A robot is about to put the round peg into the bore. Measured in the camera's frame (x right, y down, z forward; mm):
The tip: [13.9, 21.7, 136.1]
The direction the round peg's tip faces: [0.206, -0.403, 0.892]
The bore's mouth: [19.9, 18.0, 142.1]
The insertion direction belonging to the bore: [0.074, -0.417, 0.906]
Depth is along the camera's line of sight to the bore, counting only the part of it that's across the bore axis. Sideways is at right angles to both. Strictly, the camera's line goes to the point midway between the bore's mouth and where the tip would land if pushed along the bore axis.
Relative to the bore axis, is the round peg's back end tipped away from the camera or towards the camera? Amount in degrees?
Towards, 1°

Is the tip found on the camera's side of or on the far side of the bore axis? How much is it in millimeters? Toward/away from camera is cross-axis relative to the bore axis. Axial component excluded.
Far side, 0.2 mm

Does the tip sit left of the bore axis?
Yes

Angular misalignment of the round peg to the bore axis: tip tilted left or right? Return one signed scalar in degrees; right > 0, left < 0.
8
